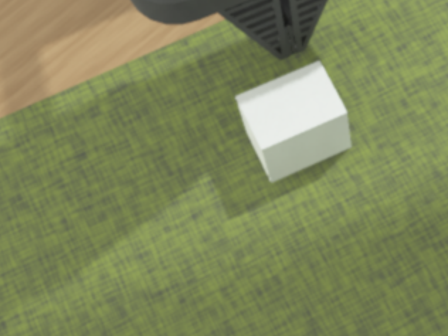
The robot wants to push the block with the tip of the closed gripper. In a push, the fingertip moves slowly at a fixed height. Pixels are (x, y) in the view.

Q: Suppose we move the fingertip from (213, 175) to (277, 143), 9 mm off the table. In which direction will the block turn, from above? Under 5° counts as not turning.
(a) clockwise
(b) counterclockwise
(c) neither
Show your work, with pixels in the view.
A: In the view, it goes mostly right.
The center of mass is at (295, 122). Projected to the push's height, it's at (297, 132).
The push's line passes through the center of mass.
Pushing right, through the center of mass, slides it with almost no turn.
Answer: c
